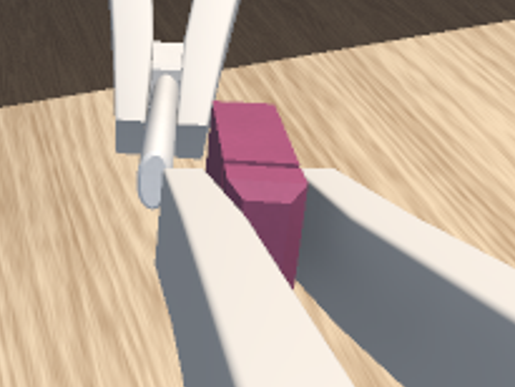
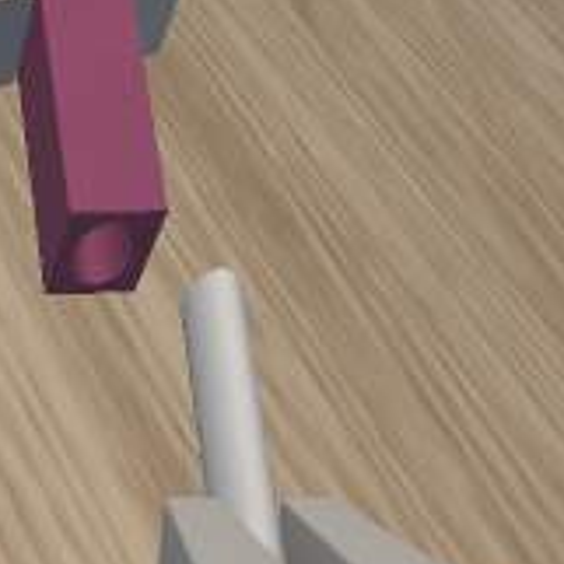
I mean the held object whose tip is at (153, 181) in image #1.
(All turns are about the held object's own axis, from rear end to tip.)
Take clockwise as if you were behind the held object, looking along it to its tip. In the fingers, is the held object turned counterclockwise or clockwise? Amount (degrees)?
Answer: 0.0 deg
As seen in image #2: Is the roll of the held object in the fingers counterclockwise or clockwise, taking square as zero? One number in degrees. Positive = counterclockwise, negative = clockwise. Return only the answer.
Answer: 0.0
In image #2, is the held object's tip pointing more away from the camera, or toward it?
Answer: Away
